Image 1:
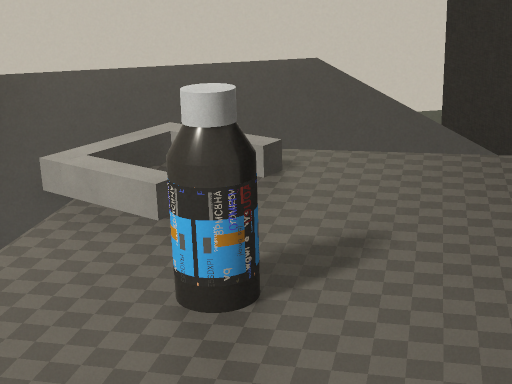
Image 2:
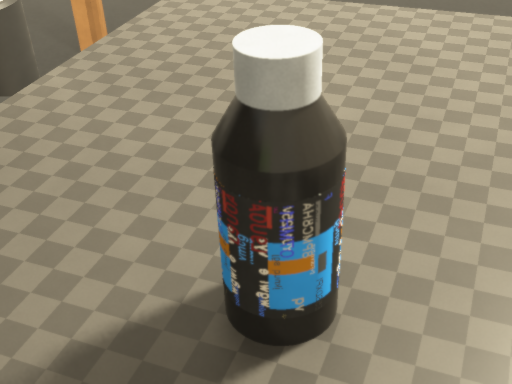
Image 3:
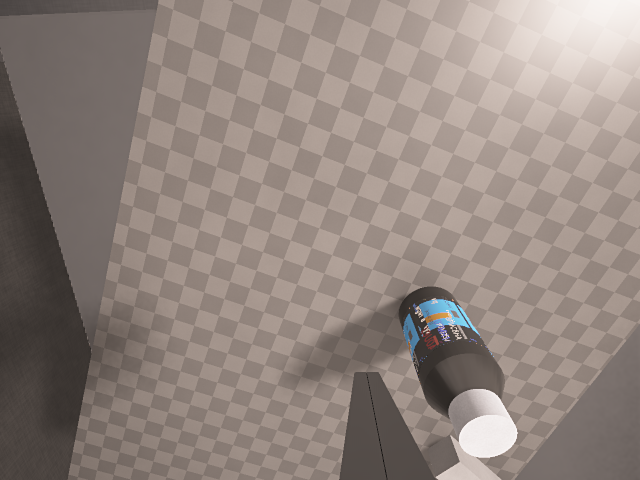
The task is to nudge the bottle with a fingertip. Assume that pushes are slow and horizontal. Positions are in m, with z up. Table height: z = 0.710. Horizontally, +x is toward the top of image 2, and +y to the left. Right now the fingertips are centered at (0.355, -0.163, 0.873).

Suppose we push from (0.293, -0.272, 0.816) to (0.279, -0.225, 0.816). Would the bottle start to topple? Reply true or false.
true

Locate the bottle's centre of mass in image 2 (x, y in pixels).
(279, 207)
